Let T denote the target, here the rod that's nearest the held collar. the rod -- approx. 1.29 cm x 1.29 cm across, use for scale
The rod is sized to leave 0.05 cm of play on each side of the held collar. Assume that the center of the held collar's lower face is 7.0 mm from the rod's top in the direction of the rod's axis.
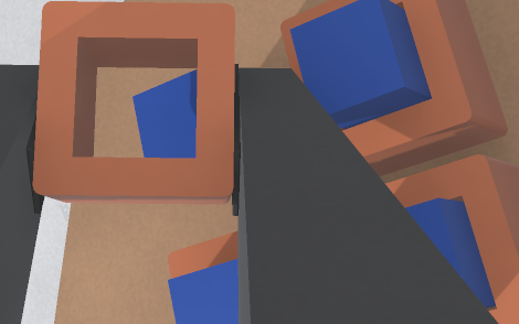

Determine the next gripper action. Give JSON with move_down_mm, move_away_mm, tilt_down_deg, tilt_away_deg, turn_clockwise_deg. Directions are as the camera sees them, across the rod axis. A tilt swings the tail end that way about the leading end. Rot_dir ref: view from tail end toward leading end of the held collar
{"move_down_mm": -0.1, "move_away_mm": 0.2, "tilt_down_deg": 7, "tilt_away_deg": 32, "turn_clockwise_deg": -15}

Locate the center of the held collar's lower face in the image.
(147, 118)

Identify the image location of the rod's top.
(176, 123)

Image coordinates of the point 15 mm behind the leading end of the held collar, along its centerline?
(137, 100)

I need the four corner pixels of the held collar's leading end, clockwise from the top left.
(66, 35), (232, 38), (230, 204), (58, 202)

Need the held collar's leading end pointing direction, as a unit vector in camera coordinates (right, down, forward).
[-0.02, 0.20, 0.98]

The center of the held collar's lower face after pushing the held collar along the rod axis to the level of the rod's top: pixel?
(177, 124)
